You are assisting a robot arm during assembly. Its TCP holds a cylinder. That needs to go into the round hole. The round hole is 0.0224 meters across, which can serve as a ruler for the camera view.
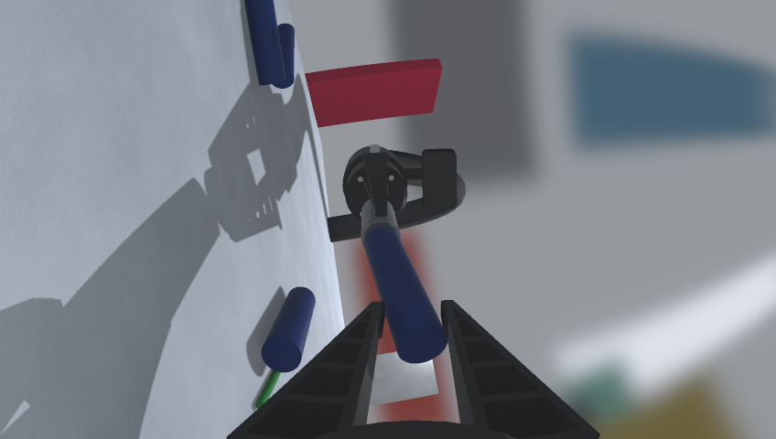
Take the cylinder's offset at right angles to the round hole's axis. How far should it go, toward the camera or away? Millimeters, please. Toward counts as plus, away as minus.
-3 mm
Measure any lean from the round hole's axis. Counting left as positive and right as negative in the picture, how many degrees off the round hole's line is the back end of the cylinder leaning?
-7°
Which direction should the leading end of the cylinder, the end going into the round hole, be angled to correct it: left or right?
right
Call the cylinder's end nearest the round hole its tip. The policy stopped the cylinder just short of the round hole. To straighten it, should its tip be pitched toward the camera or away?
Its tip should be pitched away from the camera.
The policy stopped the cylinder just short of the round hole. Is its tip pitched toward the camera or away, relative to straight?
Its tip is pitched toward the camera.
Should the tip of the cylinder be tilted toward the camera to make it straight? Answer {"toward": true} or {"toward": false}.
{"toward": false}
